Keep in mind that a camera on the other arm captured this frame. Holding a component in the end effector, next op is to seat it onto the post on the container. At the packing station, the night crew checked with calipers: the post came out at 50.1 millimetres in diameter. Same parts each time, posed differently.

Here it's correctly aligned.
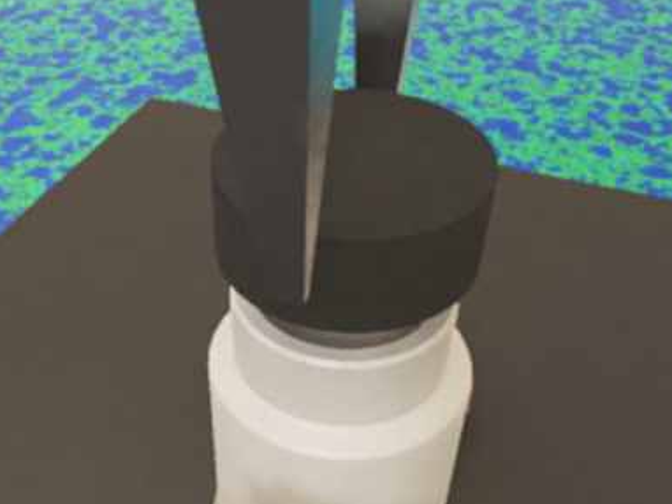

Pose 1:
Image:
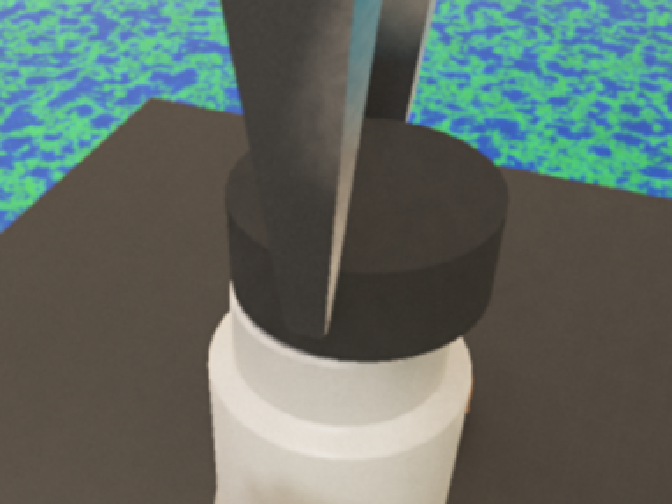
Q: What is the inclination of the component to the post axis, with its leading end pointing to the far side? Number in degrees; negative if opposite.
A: 0
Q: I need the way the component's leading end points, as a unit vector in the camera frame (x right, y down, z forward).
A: [0.07, 0.77, 0.63]

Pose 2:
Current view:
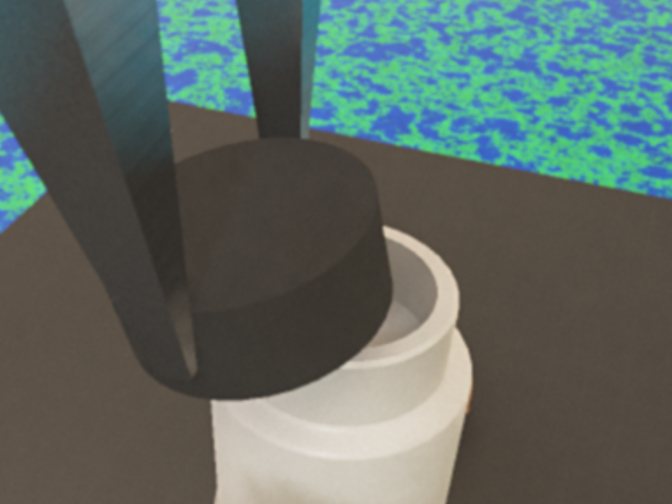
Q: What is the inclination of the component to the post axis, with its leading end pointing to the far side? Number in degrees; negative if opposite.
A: -1
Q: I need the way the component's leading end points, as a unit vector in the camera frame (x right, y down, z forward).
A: [0.26, 0.76, 0.59]

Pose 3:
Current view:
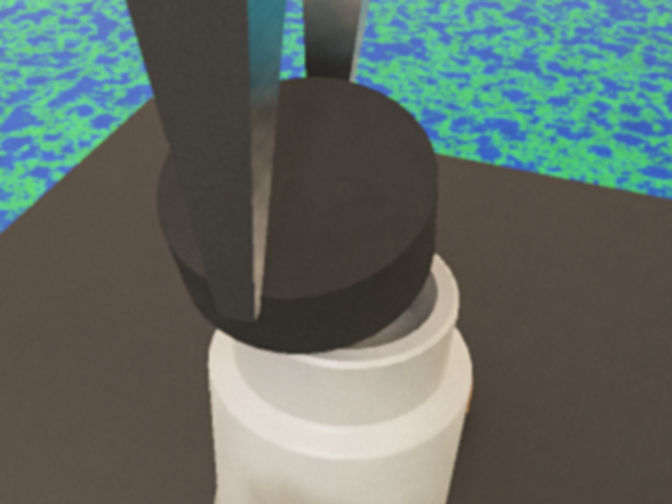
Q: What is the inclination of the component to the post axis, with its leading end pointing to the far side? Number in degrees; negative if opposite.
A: 18
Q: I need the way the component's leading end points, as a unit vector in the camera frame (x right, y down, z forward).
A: [0.20, 0.54, 0.82]

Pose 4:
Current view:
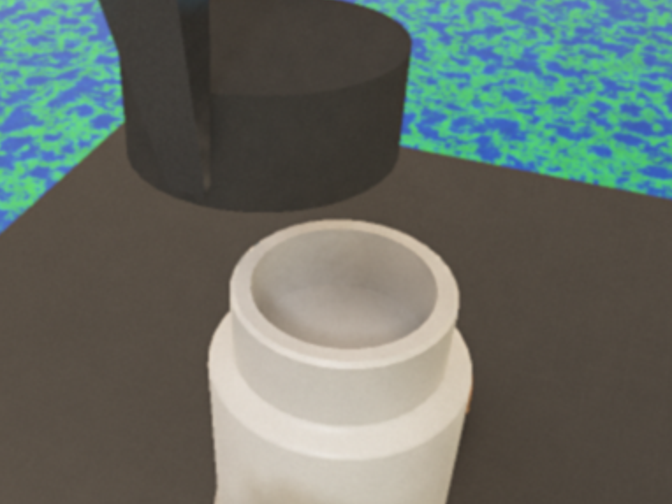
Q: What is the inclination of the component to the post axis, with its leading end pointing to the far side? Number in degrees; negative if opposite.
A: -4
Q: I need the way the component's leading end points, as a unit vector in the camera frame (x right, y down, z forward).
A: [0.02, 0.81, 0.58]

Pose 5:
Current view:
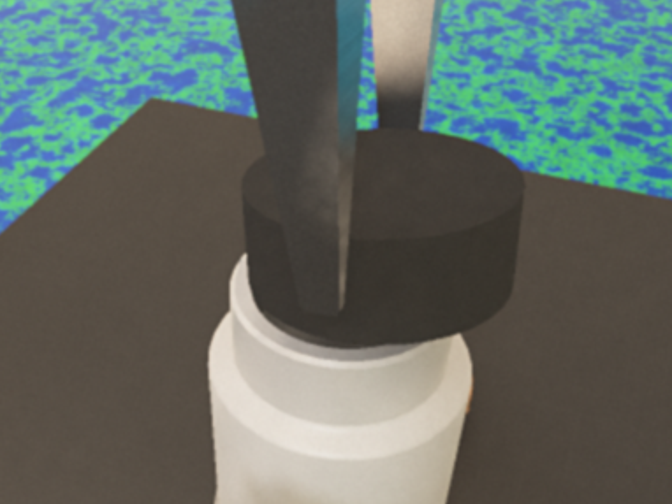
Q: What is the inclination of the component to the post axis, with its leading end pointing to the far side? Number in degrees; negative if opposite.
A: -10
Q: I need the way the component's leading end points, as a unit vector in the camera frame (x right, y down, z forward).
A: [0.08, 0.87, 0.49]

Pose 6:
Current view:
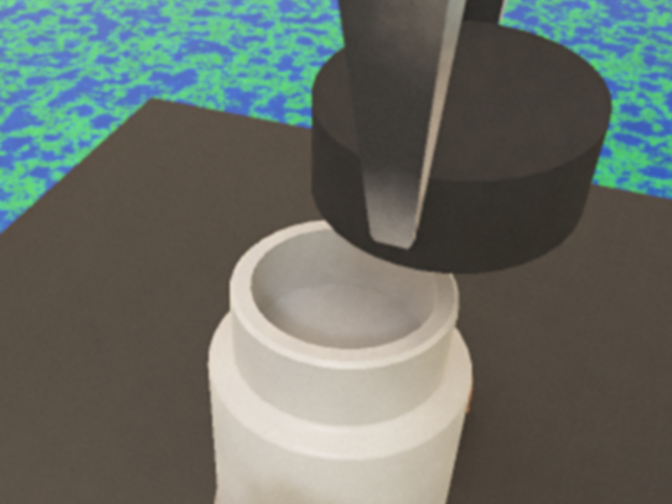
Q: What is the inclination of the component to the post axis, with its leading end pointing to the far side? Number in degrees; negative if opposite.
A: 5
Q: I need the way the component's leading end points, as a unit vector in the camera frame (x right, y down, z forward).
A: [0.09, 0.71, 0.70]

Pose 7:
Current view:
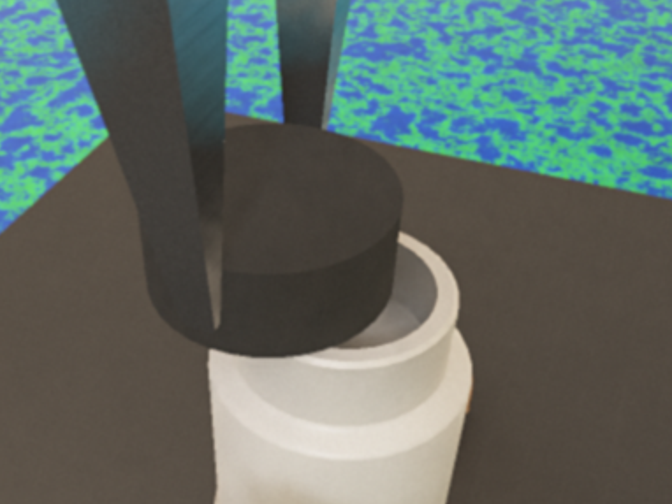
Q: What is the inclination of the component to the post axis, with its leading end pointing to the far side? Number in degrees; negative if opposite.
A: 0
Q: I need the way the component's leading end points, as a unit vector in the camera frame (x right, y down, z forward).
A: [0.05, 0.77, 0.64]
